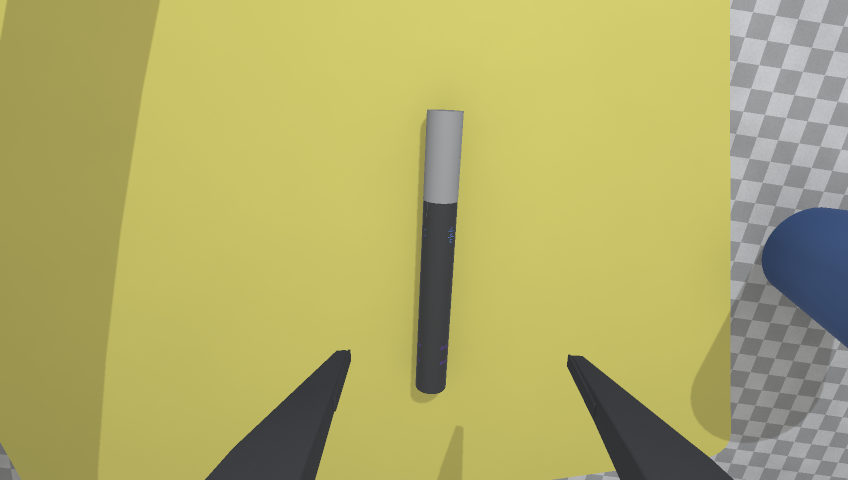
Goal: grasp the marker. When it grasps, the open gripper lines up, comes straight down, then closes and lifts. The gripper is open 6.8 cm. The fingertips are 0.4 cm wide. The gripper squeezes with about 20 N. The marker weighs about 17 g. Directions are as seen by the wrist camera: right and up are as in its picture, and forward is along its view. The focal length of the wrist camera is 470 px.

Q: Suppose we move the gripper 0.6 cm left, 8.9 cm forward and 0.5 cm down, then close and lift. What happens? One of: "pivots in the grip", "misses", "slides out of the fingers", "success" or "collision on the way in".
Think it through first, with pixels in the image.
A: Open fingertips: (367, 321) and (502, 324)
Their height above the table: 0.8 cm
Way in: clear.
The fingers overlap it by 0.8 cm from their tips.
Width at the pads: 1.5 cm
Once gripped, the pads press on it about 5° from head-on.
Weight: about 17 g
Center of mass: (437, 259), 3.4 cm horizontally from the middle of where it's gripped
The pads can hold that.
Answer: success
